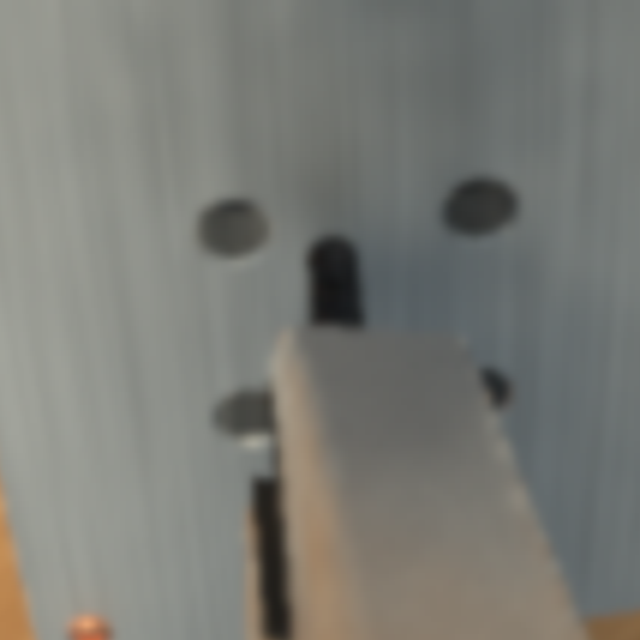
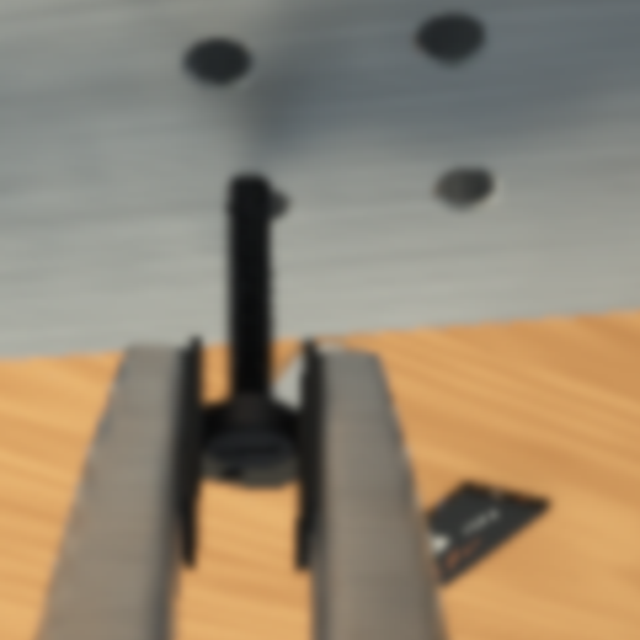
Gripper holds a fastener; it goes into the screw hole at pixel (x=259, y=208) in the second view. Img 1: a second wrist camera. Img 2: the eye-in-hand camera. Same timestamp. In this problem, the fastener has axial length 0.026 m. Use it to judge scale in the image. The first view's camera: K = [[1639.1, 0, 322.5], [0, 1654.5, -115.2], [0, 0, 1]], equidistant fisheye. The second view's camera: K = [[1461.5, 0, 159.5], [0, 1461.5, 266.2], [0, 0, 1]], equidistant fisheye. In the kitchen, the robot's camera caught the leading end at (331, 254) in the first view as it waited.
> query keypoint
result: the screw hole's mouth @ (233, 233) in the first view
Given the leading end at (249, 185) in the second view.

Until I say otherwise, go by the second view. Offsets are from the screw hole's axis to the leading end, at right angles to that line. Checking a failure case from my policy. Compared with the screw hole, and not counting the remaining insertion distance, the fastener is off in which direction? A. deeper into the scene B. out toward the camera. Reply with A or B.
B
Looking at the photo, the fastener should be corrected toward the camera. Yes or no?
No
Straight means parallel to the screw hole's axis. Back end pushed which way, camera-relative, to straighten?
Toward the camera.
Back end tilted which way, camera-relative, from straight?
Away from the camera.
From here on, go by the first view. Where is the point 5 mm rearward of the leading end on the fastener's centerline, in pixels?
(334, 296)
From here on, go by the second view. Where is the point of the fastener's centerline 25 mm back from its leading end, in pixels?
(250, 443)
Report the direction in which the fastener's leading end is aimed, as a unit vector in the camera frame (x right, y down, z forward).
[0.03, -0.83, 0.56]
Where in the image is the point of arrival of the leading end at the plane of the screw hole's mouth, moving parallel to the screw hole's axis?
(250, 157)
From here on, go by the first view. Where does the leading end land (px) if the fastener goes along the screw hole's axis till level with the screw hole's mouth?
(328, 230)
